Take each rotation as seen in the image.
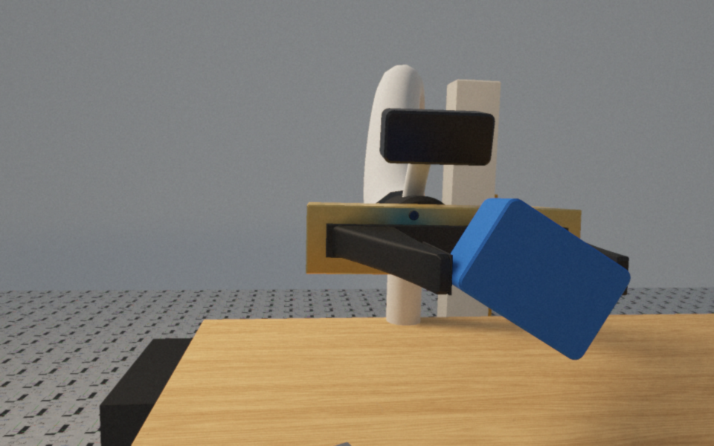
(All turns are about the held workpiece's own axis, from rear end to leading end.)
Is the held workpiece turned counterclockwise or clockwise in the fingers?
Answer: clockwise
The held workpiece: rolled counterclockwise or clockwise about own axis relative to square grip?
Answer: clockwise
